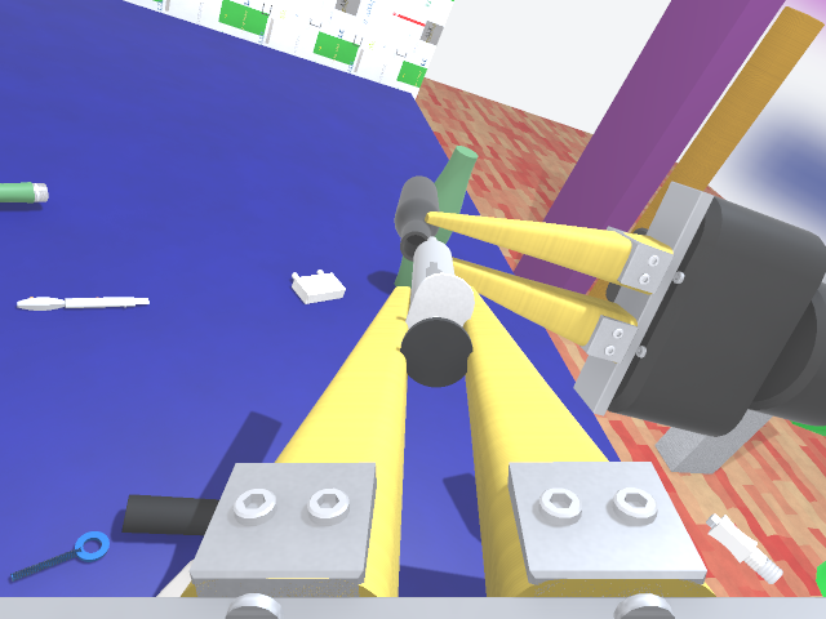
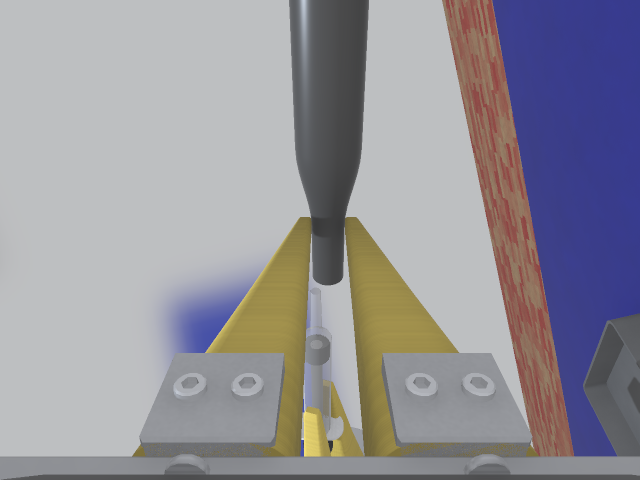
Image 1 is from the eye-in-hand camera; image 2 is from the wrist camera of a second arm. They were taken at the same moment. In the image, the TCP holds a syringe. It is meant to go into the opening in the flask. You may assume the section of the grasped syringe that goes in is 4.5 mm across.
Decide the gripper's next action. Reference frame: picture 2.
Move the syringe 4 mm right and 5 mm farther from the camera. Then slide it straight in.
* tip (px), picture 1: (432, 241)
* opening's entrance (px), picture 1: (415, 246)
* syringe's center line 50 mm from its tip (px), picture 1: (433, 283)
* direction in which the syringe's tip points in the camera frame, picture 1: [0.01, -0.31, 0.95]
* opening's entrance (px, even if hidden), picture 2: (327, 275)
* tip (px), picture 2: (315, 291)
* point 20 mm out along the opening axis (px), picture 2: (327, 315)
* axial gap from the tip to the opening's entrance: 3 mm
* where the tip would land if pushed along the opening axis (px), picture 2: (315, 283)
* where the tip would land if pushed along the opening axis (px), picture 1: (432, 239)
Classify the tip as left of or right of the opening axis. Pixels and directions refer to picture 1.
right
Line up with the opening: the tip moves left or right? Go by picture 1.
left
